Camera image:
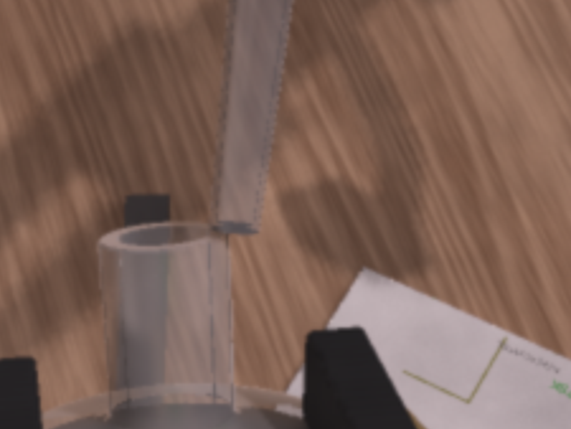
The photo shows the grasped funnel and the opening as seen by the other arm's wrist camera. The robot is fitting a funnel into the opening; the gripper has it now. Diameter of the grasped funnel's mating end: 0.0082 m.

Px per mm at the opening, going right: 7.5
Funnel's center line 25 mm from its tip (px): [257, 29]

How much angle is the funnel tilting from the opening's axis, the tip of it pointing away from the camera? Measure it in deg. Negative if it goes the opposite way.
-3

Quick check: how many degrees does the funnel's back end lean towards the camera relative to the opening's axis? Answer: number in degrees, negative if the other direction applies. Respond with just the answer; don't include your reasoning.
-3

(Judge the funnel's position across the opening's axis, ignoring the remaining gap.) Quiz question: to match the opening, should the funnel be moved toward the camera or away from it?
Away from it

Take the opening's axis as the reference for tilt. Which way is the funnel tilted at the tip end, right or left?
Left

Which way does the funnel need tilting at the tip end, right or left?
Right
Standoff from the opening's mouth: 0.6 mm
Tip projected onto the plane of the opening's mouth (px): [234, 234]
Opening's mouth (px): [162, 235]
